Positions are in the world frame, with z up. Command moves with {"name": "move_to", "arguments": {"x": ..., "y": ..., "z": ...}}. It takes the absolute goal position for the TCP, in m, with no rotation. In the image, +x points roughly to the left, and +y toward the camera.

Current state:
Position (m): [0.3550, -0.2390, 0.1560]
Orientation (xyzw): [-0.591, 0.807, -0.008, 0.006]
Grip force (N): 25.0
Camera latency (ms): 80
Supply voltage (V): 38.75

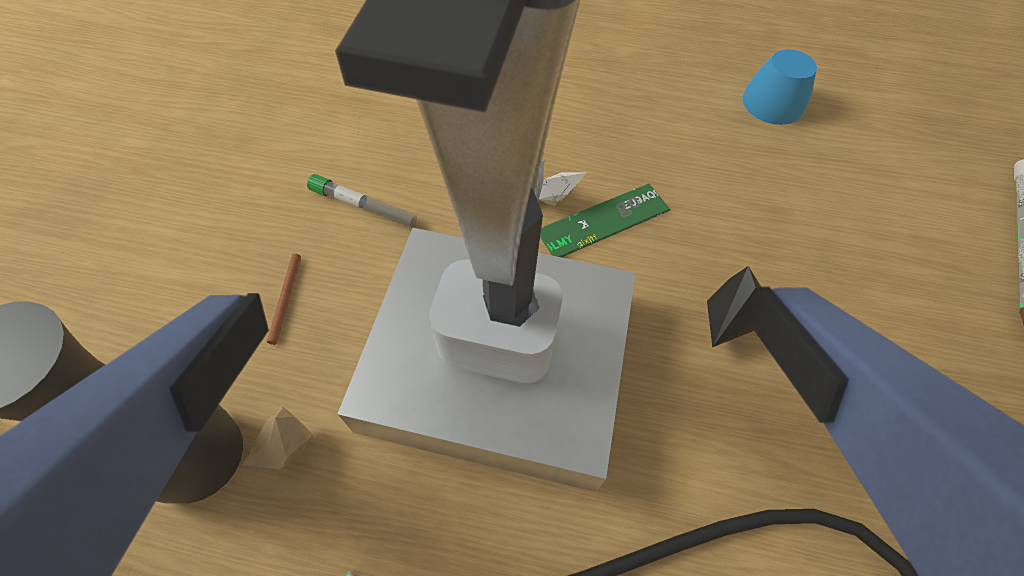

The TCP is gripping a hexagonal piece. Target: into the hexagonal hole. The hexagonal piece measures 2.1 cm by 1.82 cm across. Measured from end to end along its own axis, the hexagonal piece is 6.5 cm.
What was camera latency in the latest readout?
80 ms
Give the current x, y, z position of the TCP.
[0.3550, -0.2390, 0.1560]
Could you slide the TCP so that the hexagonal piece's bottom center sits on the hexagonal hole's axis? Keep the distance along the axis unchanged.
{"name": "move_to", "arguments": {"x": 0.3533, "y": -0.2385, "z": 0.1560}}
